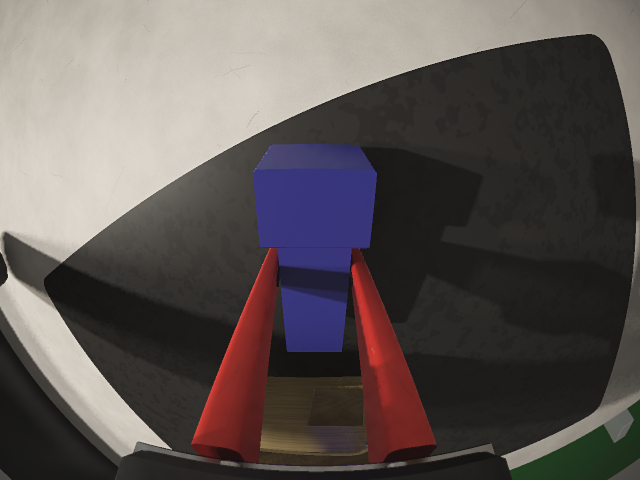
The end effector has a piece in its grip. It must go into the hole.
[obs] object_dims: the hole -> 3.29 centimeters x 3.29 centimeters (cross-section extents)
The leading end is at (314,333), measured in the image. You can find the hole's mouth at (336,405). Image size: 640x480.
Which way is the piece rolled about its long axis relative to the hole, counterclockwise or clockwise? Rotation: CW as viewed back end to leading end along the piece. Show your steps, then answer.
Across its leading end, its midline runs from (290,332) to (338,333)
Matched to the hole, that would run from (291,331) to (338,335)
So it's rolled about 6° counterclockwise
Final answer: counterclockwise
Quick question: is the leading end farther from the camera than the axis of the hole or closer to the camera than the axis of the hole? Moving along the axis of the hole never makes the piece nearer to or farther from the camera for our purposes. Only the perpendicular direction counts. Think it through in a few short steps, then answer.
Leading end at (314,333), hole at (336,405)
Gap along the axis ≈ 37.3 mm
Pushed straight in, it lands at (321,374)
Its miss has a component of 32.8 px farther from the camera
Scale that way ≈ 1.08 px/mm
Offset = 32.8 / 1.08 = 30.4 mm
Final answer: farther
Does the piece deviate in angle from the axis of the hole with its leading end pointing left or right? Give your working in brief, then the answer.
Leading end at (314,333)
50 mm back along its center line: (314,269)
If it were straight, that would be at (301,261)
The difference has a component of 11.4 px right
At about 1.86 px/mm, that's 11.4 / 1.86 = 6.1 mm
Its back end leans asin(6.1 / 50) = 7° that way, so its leading end points left
Final answer: left
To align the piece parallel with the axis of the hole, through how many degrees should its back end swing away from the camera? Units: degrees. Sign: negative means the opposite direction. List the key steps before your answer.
If it were straight, the piece would be seen about 54° from end-on
It's seen about 42° from end-on
Its back end leans 54 - 42 = 12° closer to the camera, so its leading end points farther from the camera
Final answer: 12
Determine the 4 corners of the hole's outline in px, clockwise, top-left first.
(314,386), (363,385), (362,425), (306,425)
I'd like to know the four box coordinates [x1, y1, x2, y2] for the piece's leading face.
[289, 316, 339, 351]
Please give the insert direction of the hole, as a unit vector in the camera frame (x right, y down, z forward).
[0.14, 0.93, 0.35]
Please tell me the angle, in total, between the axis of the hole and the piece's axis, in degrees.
14 degrees
